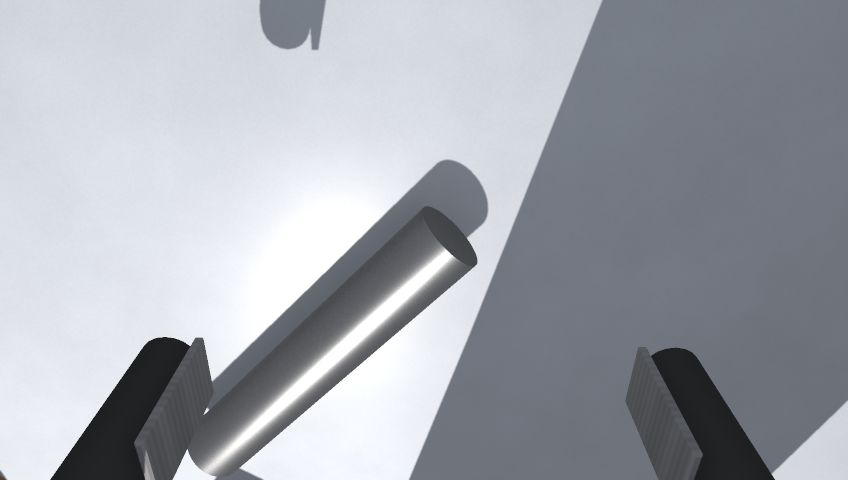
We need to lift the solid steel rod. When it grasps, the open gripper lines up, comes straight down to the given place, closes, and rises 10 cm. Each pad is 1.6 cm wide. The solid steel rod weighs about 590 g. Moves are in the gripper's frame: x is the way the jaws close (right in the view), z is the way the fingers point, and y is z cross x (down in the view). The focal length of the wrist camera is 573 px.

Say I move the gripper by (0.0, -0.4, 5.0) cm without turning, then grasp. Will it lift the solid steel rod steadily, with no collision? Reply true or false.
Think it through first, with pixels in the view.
Open fingertips: (264, 243) and (581, 250)
Their height above the table: 3.2 cm
Way in: clear.
Between the pads: nothing. They close 0.6 cm short of it.
Answer: false
